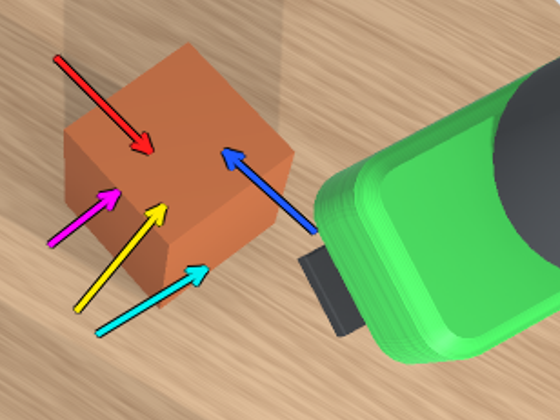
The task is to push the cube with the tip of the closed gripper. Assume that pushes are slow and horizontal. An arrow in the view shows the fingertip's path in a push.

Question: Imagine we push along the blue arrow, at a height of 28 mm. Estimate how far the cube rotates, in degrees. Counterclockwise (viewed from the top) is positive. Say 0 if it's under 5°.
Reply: 28
